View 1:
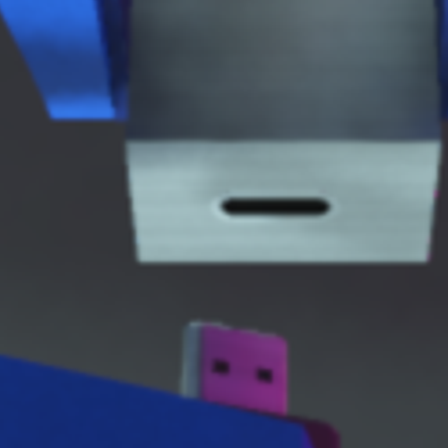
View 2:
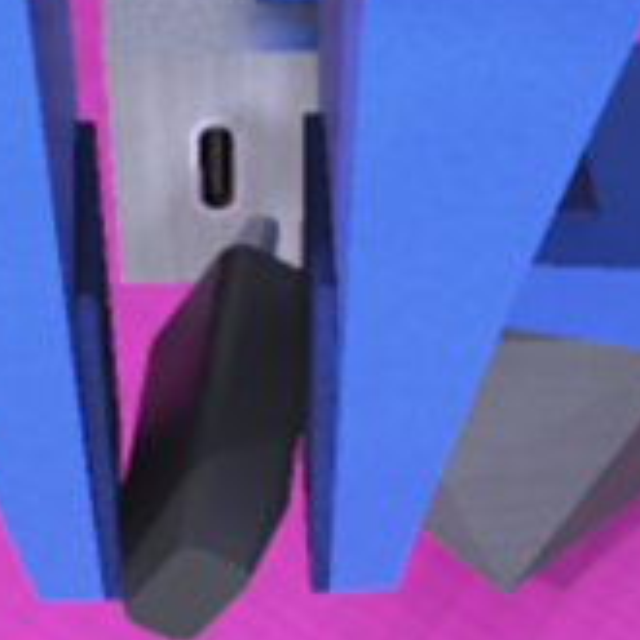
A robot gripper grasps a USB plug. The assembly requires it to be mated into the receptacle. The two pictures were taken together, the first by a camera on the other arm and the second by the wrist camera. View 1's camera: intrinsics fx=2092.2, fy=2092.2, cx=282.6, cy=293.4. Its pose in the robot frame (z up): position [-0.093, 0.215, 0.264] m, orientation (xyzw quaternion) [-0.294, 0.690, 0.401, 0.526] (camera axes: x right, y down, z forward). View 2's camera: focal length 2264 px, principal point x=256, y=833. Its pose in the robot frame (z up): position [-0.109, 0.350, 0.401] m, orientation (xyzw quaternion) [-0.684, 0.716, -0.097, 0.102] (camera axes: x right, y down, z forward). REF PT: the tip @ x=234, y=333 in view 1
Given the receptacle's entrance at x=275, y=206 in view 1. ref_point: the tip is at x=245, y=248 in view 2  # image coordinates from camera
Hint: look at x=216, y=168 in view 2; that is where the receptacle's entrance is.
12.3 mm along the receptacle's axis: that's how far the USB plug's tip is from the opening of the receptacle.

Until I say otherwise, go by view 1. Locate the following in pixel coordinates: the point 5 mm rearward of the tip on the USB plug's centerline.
x=234, y=397
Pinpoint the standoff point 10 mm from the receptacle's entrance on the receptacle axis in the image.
x=275, y=319
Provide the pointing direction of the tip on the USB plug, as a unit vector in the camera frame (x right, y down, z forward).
[0.00, -0.93, 0.37]
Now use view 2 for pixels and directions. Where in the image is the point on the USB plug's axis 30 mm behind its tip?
x=193, y=556
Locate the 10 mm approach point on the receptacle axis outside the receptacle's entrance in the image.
x=220, y=257
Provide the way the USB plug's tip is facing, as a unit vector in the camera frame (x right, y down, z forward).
[0.12, -0.84, 0.53]
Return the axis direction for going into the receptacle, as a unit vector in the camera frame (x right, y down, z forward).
[-0.04, -0.85, 0.53]
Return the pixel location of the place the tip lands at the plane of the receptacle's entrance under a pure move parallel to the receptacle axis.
x=239, y=138
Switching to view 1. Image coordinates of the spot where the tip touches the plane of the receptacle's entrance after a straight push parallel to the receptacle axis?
x=236, y=193
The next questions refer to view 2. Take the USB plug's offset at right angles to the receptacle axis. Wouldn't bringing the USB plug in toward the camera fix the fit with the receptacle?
No
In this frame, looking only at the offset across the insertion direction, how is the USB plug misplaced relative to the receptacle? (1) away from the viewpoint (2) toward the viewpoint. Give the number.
2
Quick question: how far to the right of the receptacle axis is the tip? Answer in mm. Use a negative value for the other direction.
2
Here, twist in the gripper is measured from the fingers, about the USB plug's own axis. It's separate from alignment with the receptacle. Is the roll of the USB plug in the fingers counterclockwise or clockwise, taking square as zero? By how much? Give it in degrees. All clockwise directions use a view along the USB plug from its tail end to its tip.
clockwise, 30°
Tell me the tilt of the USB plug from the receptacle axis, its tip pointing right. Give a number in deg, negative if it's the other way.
9
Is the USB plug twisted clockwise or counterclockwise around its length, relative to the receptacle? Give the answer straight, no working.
clockwise
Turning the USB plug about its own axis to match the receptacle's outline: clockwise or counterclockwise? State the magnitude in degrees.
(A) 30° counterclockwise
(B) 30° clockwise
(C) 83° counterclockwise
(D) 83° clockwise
A
